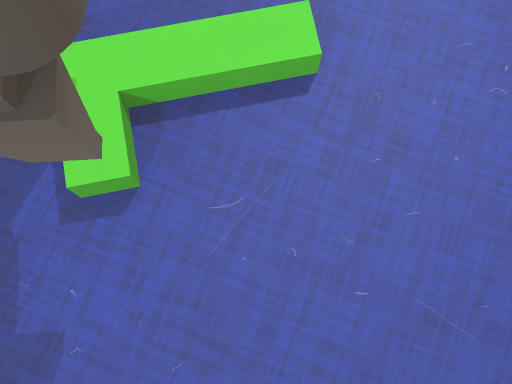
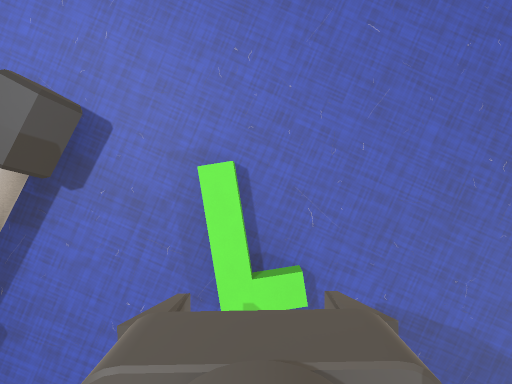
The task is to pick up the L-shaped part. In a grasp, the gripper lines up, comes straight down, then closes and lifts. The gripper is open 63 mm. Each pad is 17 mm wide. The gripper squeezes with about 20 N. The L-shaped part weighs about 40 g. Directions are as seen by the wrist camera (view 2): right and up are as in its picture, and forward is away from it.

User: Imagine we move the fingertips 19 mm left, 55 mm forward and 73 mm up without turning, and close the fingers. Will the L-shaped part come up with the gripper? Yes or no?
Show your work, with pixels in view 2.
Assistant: Open fingertips: [177, 165] and [276, 163]
Their height above the table: 7 mm
Way in: clear.
The fingers overlap it by 8 mm from their tips.
Width at the pads: 22 mm
Once gripped, the pads press on it head-on.
Weight: about 40 g
Center of mass: [241, 251], 55 mm horizontally from the middle of where it's gripped
The pads can hold that.
Answer: Yes
